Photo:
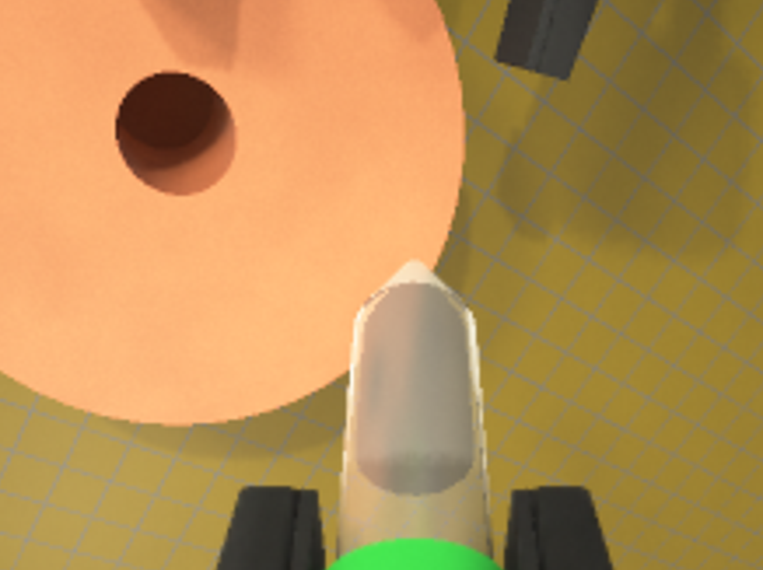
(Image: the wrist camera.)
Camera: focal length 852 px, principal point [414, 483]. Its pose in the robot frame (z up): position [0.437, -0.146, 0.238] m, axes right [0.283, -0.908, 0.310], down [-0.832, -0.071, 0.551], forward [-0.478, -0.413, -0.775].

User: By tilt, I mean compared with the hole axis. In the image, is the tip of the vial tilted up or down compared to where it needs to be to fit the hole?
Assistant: up
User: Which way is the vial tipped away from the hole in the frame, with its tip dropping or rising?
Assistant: rising
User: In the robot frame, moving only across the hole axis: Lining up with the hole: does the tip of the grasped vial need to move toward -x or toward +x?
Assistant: +x
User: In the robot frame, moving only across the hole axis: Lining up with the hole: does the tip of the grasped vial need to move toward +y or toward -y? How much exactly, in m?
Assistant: +y, 0.0425 m
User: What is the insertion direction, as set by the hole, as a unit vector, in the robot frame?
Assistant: [0.00, 0.00, -1.00]
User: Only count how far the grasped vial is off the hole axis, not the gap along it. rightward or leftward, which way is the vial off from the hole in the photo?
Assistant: rightward
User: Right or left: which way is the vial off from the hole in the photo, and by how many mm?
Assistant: Right, 38.6 mm
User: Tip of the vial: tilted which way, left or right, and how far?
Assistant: 18° to the right
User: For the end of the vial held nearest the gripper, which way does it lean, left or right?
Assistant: left
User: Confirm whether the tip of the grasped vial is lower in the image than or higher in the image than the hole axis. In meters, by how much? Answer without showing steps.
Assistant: lower, 0.0192 m
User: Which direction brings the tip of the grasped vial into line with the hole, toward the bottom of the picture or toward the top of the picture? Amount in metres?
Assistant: up, 0.0192 m
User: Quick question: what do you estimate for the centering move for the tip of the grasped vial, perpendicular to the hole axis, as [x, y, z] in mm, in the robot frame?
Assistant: [6.9, 42.5, 0.0]
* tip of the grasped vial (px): [414, 272]
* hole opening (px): [177, 135]
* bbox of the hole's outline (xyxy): [115, 71, 236, 195]
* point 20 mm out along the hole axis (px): [187, 160]
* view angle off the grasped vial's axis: 33 degrees
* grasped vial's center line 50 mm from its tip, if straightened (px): [518, 392]
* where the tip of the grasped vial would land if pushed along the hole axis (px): [360, 210]
